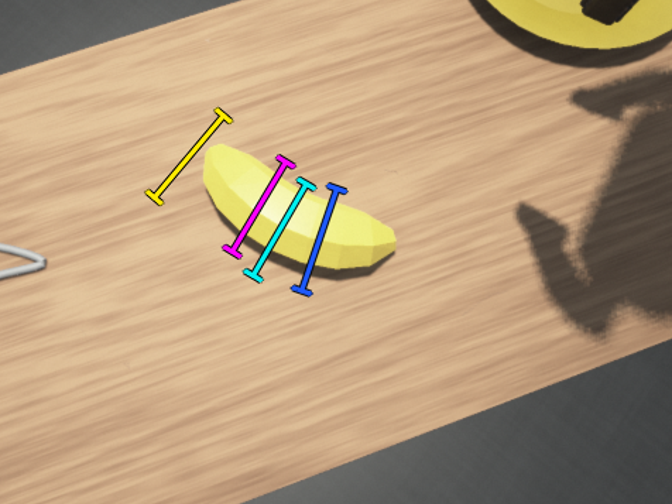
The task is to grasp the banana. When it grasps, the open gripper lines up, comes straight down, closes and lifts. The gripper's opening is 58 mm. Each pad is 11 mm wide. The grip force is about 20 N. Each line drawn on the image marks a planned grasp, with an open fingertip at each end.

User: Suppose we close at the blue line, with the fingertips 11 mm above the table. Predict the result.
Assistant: It's held firmly, and lifts cleanly.
